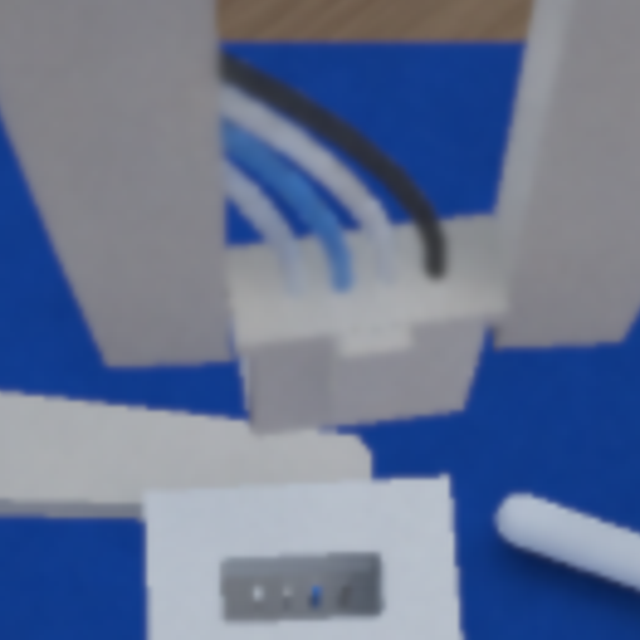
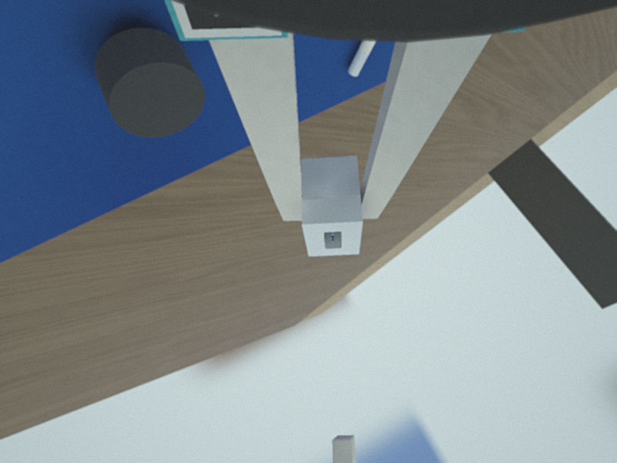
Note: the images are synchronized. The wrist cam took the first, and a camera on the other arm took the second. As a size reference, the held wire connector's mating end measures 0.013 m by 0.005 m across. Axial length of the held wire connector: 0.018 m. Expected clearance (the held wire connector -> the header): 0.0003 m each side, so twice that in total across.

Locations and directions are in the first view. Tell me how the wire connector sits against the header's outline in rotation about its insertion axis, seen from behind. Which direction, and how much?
Counterclockwise, 5 degrees

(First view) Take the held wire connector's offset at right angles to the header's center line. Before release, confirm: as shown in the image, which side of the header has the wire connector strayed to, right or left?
Right

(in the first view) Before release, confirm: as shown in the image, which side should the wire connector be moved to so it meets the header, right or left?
Left

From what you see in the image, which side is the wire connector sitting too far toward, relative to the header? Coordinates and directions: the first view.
The right

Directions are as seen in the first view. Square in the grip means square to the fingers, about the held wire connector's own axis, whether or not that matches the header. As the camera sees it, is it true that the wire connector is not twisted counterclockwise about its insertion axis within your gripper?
No
